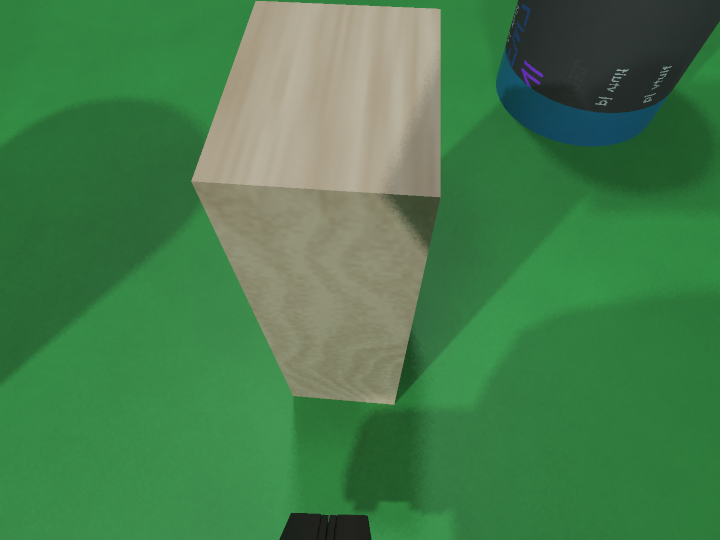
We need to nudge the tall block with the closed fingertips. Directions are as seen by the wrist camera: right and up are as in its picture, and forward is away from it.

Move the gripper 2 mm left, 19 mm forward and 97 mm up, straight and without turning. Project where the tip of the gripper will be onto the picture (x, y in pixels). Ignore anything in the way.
(327, 78)

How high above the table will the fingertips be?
50 mm

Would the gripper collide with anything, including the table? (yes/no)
yes

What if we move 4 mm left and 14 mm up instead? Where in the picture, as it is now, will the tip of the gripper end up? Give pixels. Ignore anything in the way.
(306, 464)
